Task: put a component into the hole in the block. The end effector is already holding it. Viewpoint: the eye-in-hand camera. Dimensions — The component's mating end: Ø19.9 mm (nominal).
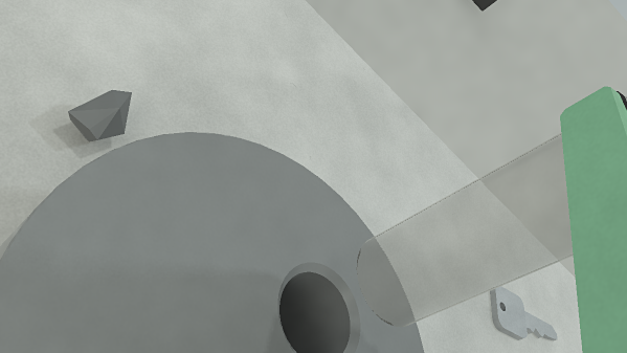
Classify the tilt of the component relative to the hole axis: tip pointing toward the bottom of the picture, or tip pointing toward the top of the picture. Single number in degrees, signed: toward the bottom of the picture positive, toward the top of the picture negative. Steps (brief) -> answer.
Tip at [387, 281]
30 mm back along its center line: [491, 230]
If it were straight, that would be at [491, 230]
The difference has a component of 0.0 px toward the bottom of the picture
At about 5.38 px/mm, that's 0.0 / 5.38 = 0.0 mm
Its tail end leans asin(0.0 / 30) = 0° that way
So: 0
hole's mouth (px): [320, 314]
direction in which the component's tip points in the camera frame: [-0.66, 0.52, 0.55]
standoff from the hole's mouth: 23.6 mm
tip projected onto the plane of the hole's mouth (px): [321, 314]
